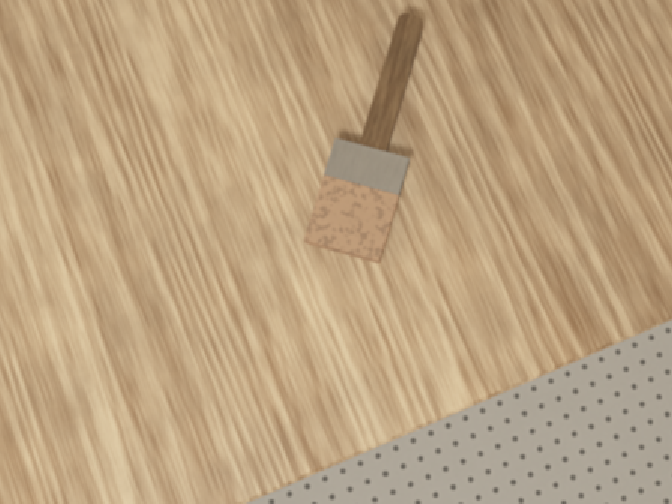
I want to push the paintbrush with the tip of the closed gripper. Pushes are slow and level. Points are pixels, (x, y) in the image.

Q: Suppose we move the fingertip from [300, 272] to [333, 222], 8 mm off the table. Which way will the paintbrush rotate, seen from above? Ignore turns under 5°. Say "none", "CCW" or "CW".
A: none
